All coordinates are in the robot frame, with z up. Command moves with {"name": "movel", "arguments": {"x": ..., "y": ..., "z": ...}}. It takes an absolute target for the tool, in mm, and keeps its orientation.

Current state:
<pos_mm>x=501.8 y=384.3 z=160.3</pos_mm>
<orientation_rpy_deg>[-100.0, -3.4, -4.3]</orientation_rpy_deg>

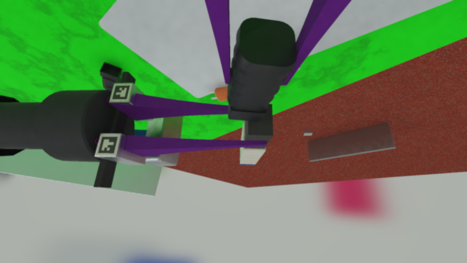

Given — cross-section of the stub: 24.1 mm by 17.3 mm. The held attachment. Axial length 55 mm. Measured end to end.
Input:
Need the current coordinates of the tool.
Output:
x=501.8 y=384.3 z=160.3

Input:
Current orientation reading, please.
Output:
[-100.0, -3.4, -4.3]
